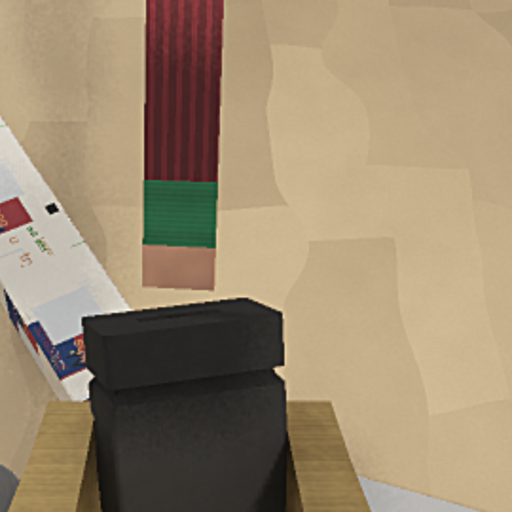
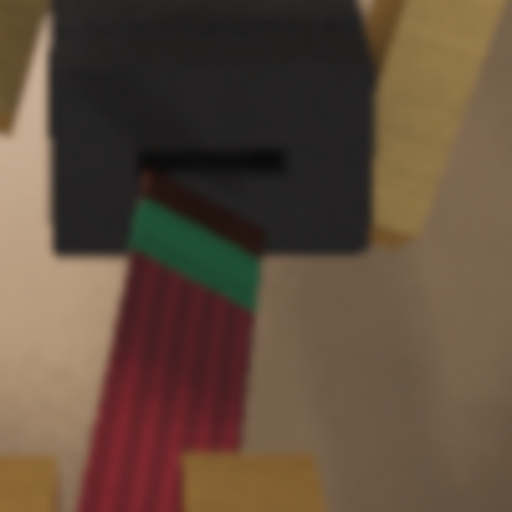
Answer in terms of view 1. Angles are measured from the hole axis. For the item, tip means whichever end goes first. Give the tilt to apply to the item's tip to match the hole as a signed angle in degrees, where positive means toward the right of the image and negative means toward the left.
+5°

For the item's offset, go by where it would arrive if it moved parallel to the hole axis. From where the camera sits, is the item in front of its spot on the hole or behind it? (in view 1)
behind

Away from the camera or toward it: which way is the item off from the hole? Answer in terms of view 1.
away

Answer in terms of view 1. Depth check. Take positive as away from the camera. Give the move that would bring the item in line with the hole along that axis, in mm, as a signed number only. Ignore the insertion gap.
-1.3
